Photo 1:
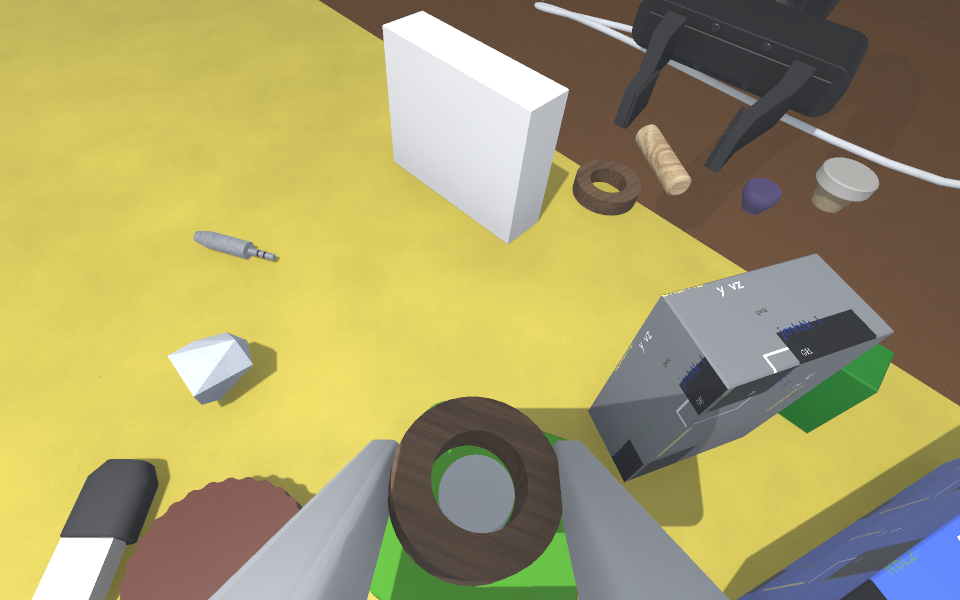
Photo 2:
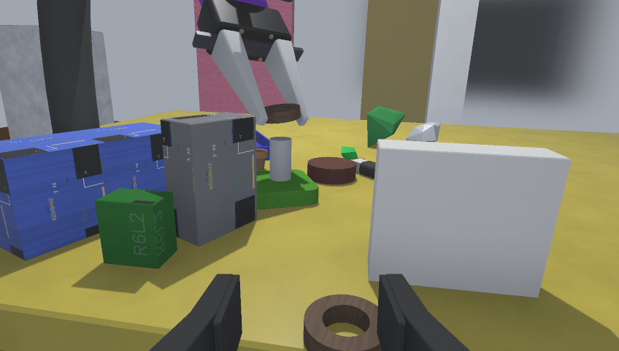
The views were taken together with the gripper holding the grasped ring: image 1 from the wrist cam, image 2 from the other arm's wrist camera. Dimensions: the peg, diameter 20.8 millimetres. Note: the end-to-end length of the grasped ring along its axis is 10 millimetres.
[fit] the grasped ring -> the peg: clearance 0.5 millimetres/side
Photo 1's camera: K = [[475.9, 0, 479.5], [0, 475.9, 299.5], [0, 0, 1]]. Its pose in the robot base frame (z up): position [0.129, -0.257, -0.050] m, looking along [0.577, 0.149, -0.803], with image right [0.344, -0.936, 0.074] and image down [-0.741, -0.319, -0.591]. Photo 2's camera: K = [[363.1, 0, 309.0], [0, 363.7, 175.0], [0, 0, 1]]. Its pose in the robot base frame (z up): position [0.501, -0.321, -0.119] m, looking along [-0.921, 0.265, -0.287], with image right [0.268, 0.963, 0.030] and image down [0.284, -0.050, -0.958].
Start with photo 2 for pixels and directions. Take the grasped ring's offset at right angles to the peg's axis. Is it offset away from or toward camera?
Away

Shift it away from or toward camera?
Toward

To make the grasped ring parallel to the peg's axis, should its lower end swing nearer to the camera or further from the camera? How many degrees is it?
5° nearer

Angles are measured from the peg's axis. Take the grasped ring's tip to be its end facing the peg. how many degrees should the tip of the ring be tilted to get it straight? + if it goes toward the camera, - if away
+5°

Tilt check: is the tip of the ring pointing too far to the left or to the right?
right

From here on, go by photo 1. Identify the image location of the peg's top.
(476,492)

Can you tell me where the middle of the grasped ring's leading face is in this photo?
(470,491)

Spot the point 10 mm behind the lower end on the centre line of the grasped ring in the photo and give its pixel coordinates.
(480,479)

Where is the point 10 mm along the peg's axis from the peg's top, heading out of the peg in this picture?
(479,482)

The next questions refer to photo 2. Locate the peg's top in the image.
(280,138)

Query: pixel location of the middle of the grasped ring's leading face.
(280,118)

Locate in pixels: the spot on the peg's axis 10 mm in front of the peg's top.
(280,128)

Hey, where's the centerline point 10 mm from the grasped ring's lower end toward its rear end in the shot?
(279,108)

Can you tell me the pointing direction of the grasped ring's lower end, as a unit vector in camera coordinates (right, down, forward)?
[0.10, 0.92, 0.37]

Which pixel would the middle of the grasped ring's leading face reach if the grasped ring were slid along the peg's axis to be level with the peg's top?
(280,137)

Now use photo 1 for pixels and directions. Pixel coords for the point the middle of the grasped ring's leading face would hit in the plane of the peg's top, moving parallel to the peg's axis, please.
(466,509)
